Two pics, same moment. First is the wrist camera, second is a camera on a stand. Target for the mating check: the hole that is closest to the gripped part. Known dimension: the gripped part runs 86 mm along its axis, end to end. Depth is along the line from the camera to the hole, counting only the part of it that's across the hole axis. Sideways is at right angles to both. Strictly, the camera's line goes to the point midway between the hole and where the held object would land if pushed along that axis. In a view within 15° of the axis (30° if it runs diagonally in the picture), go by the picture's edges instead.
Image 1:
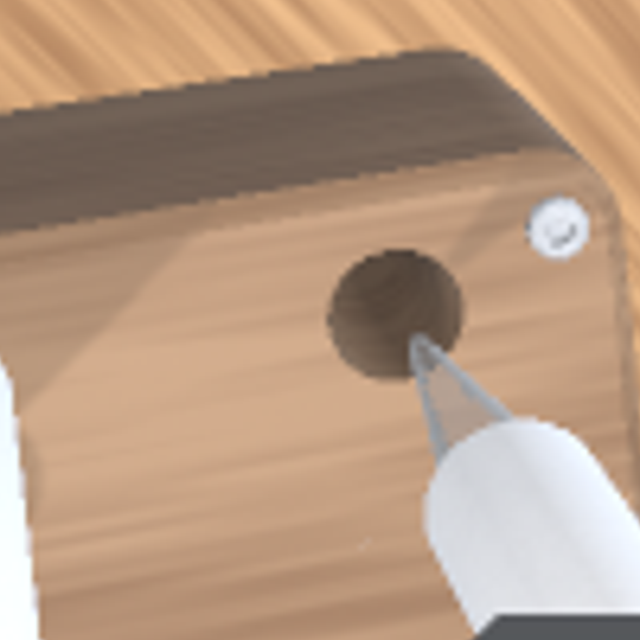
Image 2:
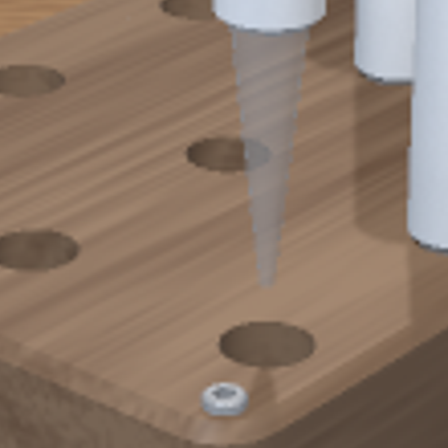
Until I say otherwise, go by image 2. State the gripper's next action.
It's lined up and straight, so guide it straight in.
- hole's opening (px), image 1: [396, 315]
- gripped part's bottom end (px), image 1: [418, 345]
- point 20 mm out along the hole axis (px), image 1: [451, 409]
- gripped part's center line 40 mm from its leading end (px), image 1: [556, 574]
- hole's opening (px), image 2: [267, 344]
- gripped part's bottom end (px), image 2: [266, 283]
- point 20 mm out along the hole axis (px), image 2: [269, 168]
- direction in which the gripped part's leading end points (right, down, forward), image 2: [-0.02, 0.87, 0.49]
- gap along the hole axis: 7.2 mm
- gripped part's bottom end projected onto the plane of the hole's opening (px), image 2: [266, 345]
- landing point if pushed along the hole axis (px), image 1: [400, 314]
